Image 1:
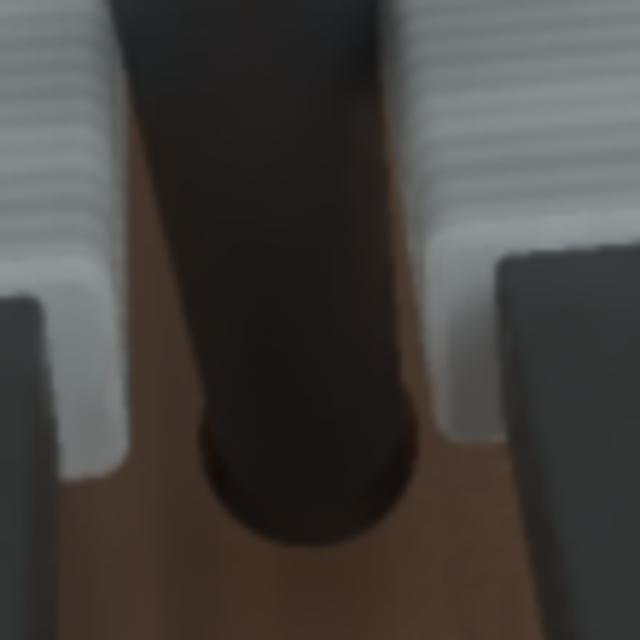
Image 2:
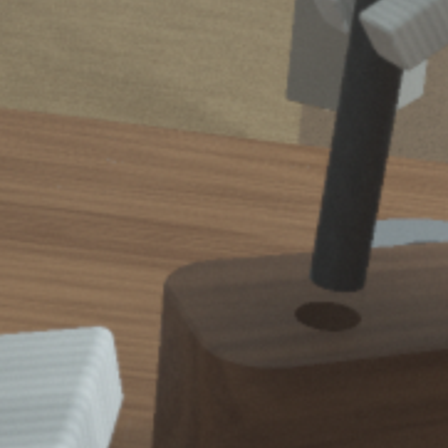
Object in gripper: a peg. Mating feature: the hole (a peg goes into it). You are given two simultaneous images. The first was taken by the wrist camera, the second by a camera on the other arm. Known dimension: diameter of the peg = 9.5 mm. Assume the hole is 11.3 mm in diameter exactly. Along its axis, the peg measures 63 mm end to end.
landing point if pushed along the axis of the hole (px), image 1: (310, 454)
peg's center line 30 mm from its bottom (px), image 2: (366, 110)
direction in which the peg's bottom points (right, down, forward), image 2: [-0.17, 0.94, 0.28]
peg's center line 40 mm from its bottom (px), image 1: (259, 100)
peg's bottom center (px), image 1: (306, 408)
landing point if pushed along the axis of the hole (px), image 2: (332, 315)
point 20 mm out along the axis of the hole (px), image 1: (295, 285)
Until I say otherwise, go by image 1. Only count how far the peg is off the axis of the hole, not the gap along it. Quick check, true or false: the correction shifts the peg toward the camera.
False
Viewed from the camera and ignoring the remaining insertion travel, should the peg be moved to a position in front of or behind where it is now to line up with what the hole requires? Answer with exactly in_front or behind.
behind
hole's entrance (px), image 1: (308, 436)
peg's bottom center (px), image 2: (336, 279)
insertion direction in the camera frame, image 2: [-0.12, 0.95, 0.29]
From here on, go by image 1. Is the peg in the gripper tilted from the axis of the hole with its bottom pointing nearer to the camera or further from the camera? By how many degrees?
further, 3°
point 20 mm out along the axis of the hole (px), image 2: (340, 205)
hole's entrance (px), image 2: (327, 316)
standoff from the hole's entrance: 6.5 mm
